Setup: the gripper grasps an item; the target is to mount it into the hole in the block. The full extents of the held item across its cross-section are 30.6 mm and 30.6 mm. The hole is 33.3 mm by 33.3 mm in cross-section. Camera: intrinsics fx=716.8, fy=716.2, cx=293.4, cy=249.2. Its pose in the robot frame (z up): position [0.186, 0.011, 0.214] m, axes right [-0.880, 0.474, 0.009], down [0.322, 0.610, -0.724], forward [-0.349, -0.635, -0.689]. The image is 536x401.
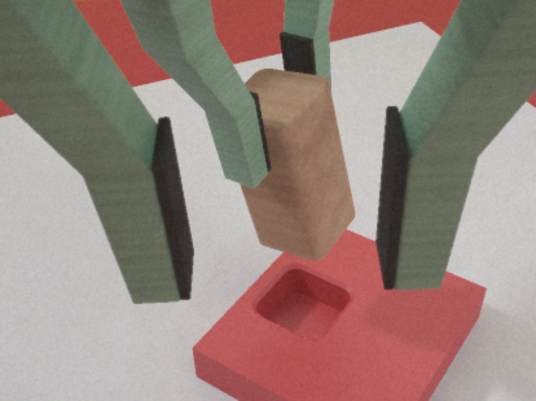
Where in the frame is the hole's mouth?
(303, 299)
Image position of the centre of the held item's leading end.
(307, 227)
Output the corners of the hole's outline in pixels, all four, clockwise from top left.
(292, 262), (356, 291), (316, 341), (250, 307)
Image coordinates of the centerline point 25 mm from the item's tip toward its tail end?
(294, 178)
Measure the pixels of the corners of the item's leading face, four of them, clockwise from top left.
(296, 196), (358, 212), (319, 263), (256, 243)
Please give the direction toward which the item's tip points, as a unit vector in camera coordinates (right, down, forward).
[0.21, 0.70, 0.68]
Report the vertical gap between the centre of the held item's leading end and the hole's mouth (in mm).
42.8
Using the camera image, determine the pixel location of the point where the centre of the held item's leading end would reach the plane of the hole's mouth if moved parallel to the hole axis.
(305, 301)
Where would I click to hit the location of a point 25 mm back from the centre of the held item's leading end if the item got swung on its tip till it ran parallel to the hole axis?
(308, 177)
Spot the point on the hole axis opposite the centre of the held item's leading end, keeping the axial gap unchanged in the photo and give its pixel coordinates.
(305, 226)
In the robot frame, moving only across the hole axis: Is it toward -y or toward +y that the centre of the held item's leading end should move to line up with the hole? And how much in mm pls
1.3 mm -y
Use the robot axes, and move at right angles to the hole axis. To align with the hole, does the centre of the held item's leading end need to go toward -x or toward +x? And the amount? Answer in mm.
0.1 mm +x
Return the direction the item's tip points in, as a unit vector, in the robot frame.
[-0.19, 0.09, -0.98]
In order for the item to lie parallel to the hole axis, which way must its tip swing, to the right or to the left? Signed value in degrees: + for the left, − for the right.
+12
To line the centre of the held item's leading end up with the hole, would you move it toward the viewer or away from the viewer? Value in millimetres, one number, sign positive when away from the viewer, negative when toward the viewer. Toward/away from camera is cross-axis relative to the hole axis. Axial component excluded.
+1.1
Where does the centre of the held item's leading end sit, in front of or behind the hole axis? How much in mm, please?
1.1 mm in front
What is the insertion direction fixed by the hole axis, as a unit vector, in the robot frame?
[0.00, 0.00, -1.00]
